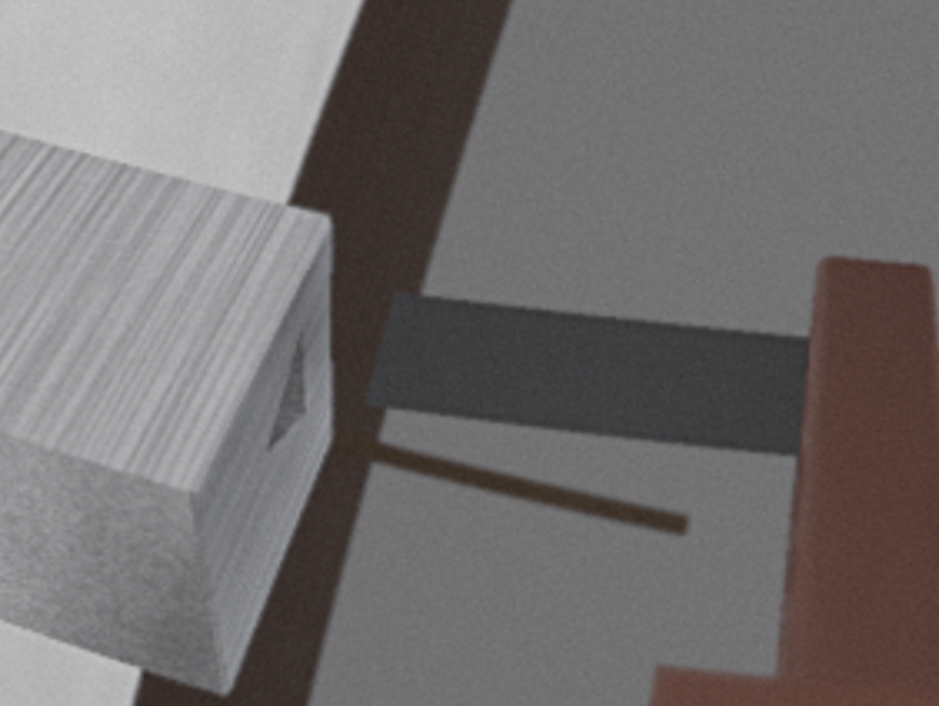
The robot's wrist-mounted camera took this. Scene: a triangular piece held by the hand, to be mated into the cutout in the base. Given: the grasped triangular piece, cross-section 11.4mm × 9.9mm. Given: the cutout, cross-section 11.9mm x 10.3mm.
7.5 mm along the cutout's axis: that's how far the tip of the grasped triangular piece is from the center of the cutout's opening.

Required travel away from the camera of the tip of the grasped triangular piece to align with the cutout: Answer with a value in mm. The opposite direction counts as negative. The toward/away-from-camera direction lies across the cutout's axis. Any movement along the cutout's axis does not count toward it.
-1

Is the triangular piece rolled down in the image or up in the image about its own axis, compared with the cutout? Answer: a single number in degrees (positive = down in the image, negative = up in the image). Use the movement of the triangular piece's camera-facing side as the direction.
-13

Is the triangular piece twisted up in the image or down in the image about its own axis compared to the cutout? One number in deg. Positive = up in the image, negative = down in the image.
13

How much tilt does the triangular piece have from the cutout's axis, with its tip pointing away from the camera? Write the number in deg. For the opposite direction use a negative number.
7

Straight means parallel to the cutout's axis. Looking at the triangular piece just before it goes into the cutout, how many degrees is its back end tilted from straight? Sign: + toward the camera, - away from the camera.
+7°

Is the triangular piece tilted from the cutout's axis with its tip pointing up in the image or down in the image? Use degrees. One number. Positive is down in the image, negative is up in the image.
6

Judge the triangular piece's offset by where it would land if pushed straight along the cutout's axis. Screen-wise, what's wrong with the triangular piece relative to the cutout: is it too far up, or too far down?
It's too far up on the screen.

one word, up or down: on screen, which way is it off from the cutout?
up

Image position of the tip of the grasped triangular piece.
(387, 364)

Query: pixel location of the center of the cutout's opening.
(292, 398)

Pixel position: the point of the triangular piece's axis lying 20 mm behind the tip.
(607, 392)

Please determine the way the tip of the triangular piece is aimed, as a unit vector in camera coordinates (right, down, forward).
[-0.99, -0.09, 0.04]

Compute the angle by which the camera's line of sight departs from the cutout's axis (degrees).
76

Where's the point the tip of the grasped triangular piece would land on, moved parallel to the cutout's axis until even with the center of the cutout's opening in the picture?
(308, 344)
